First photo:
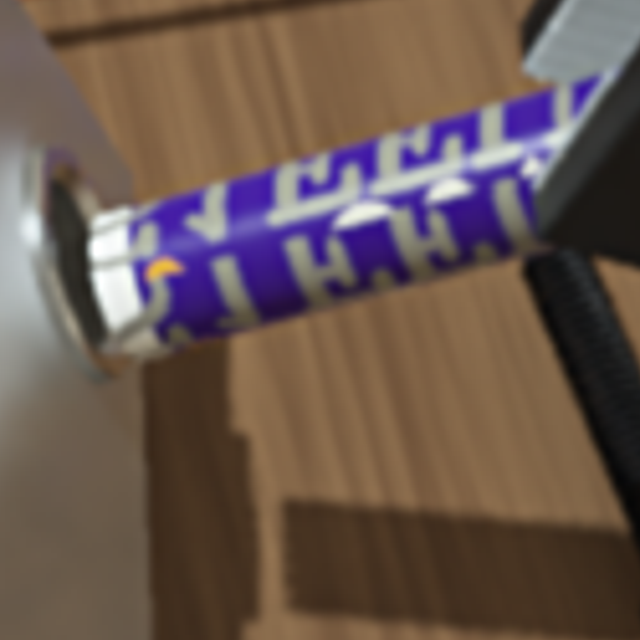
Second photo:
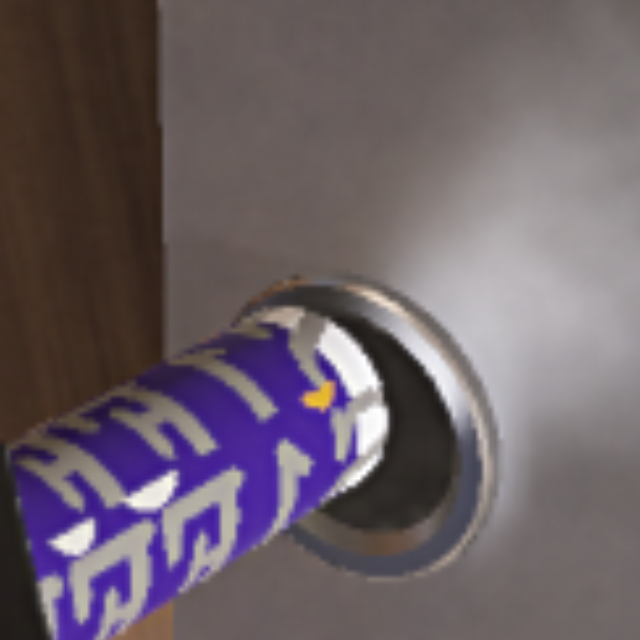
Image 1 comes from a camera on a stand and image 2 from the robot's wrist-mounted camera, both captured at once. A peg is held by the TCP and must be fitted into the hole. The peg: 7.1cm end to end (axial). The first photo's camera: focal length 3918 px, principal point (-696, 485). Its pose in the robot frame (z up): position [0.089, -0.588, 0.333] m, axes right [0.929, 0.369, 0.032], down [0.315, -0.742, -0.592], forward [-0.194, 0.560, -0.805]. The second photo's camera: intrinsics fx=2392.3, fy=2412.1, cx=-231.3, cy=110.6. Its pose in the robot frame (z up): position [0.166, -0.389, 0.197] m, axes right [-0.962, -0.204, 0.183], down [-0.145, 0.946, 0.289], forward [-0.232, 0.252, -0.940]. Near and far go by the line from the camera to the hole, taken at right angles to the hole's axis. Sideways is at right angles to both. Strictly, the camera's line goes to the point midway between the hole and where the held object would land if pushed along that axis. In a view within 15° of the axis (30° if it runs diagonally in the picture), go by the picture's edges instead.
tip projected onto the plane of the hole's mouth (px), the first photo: (97, 295)
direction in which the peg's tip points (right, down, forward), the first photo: [-0.85, 0.24, 0.48]
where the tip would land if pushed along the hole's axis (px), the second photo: (320, 387)
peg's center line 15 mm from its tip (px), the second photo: (181, 468)
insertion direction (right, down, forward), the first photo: [-0.84, 0.25, 0.47]
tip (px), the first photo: (120, 288)
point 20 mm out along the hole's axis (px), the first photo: (285, 201)
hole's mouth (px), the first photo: (88, 259)
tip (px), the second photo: (302, 398)
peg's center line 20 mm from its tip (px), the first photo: (320, 233)
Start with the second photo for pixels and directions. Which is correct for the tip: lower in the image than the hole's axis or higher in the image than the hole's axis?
higher
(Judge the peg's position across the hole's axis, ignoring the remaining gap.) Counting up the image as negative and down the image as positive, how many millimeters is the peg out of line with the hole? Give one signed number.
-3.6 mm
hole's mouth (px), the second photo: (343, 431)
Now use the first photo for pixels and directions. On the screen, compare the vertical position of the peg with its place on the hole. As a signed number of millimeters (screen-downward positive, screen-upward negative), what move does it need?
-3.6 mm
